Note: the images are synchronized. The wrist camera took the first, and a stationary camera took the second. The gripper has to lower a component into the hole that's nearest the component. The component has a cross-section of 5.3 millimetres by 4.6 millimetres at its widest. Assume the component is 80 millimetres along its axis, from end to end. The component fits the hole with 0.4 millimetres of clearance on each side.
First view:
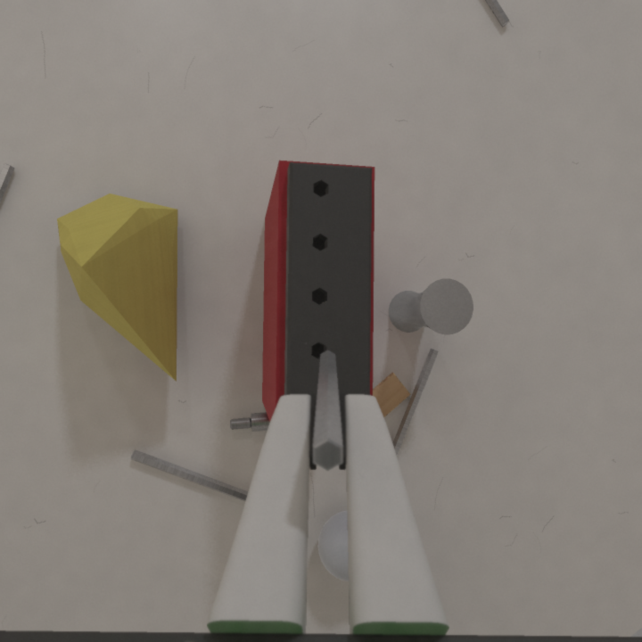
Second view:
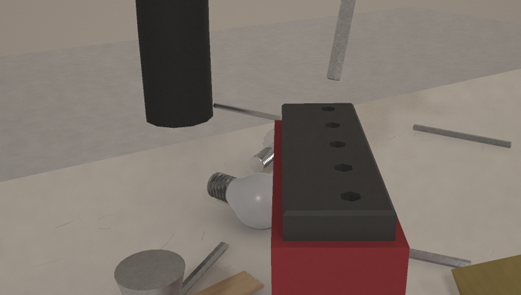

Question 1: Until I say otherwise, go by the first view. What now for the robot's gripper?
Swing the component's back end 10.2 deg to the right and 8.0 deg toward the top of the picture, pivoting on its leading end. Shift the component 0.002 m toward the top of the picture. Then guide it straight in.
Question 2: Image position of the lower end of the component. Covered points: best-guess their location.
x=327, y=358
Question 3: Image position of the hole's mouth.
x=319, y=350
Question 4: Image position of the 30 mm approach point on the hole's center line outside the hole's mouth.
x=336, y=354
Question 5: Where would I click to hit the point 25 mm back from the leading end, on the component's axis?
x=327, y=376
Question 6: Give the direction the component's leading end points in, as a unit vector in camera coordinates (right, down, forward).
[0.01, -0.11, 0.99]
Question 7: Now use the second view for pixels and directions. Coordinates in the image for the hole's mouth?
x=332, y=125
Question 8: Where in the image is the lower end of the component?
x=333, y=79
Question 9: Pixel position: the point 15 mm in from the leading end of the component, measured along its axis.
x=341, y=37
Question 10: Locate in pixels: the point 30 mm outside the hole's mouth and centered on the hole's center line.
x=334, y=43
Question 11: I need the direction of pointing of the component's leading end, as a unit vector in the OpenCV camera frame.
[-0.16, 0.96, 0.24]
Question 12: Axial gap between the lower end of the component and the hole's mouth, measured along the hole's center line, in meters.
0.017 m
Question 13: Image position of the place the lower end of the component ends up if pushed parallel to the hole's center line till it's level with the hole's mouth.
x=331, y=123
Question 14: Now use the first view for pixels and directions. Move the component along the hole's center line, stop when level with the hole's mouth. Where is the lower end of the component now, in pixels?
x=319, y=355
